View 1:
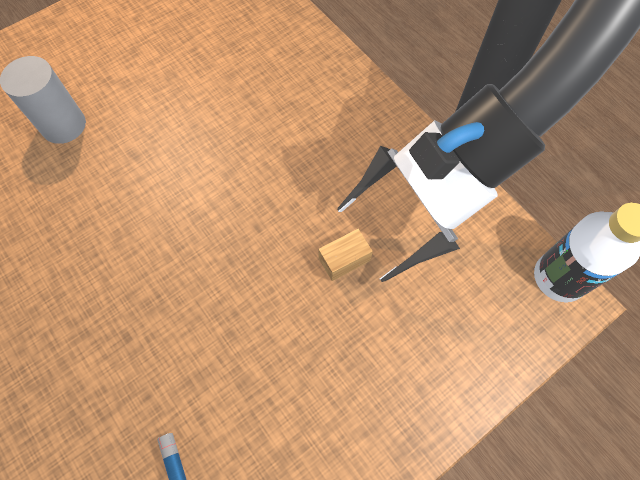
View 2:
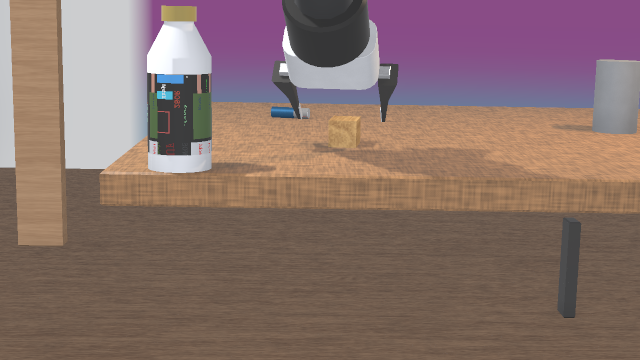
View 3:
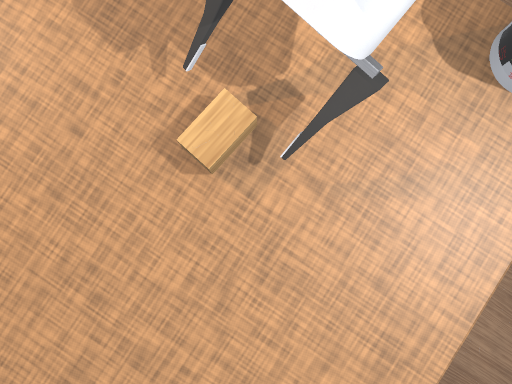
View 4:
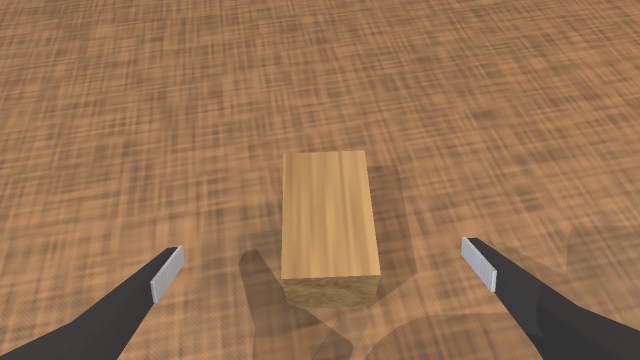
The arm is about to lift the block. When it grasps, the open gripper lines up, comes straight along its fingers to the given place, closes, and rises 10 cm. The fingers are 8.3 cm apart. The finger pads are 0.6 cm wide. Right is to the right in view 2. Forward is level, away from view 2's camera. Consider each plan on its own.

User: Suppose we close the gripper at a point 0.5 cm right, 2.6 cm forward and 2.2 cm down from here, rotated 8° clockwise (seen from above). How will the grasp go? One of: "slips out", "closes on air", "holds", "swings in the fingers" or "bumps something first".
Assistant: holds

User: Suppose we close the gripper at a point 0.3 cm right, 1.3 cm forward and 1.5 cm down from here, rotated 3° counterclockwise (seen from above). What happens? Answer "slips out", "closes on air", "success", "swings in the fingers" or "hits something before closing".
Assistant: success

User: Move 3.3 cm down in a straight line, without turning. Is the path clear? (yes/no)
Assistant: no

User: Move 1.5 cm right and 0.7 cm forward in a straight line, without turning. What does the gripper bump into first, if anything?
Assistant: Nothing

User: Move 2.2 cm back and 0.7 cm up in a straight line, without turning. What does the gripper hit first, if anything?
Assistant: Nothing

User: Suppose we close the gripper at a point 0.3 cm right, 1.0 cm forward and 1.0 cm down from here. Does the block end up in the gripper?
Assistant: Yes

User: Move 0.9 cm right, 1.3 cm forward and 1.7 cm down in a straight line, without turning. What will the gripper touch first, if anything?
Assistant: Nothing

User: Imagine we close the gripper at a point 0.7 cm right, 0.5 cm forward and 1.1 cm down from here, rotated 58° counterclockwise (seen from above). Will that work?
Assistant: No

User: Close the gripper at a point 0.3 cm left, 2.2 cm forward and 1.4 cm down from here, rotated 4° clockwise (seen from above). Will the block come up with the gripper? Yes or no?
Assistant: Yes

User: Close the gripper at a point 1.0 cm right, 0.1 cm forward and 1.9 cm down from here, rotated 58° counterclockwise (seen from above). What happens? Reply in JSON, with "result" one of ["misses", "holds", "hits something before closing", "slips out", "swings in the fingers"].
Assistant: {"result": "slips out"}

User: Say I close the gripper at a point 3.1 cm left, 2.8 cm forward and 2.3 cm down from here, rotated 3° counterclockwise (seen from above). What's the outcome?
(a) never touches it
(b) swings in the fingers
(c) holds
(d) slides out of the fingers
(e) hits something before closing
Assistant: e

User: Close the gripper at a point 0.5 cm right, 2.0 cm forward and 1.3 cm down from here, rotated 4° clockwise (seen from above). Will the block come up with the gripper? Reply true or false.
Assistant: true

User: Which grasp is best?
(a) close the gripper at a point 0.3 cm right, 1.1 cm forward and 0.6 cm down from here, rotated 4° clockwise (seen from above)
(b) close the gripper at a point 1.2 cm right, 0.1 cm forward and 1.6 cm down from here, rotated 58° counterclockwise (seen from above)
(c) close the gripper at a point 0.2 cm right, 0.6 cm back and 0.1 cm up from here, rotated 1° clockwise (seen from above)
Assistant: (a)
